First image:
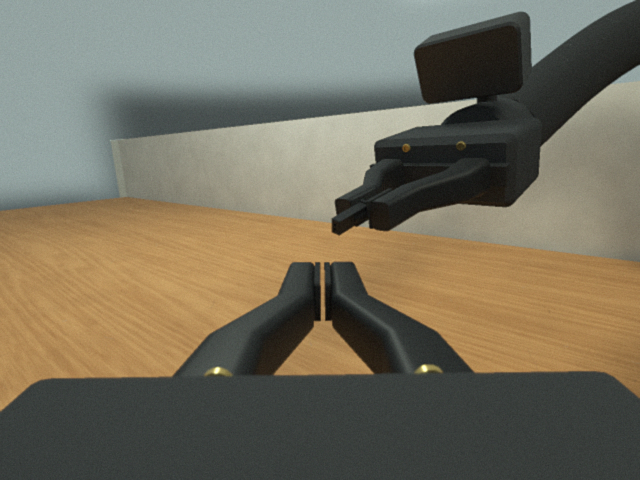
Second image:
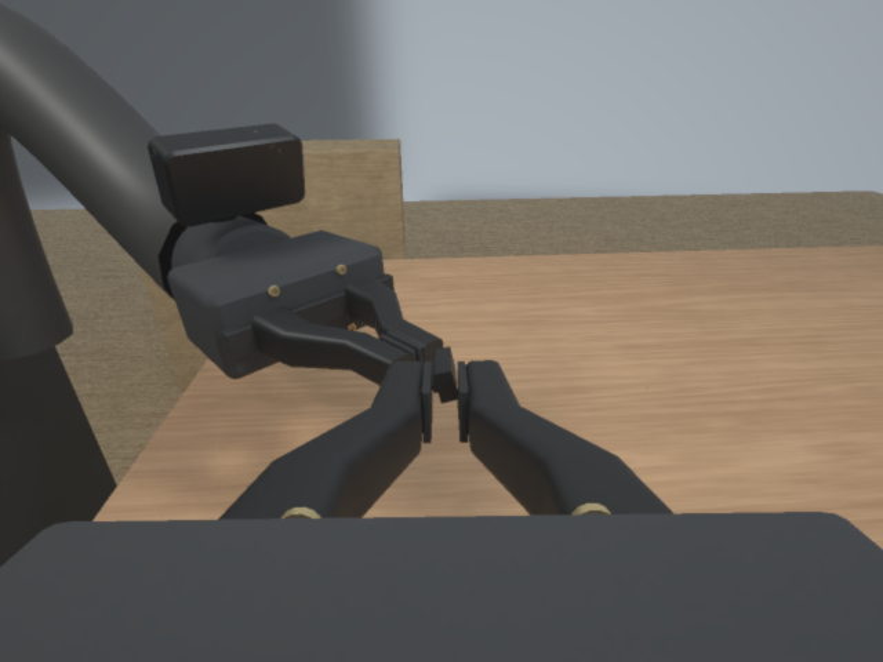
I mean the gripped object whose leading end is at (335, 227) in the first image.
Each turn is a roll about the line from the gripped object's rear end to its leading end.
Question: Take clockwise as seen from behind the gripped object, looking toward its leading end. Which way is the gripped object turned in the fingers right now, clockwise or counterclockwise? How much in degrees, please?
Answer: counterclockwise, 14°
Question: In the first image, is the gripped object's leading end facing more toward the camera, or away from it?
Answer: toward
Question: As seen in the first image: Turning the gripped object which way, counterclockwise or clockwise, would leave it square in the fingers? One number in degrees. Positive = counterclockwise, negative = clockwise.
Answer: 14
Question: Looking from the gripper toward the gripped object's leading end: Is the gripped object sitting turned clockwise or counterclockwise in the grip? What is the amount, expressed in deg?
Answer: counterclockwise, 14°
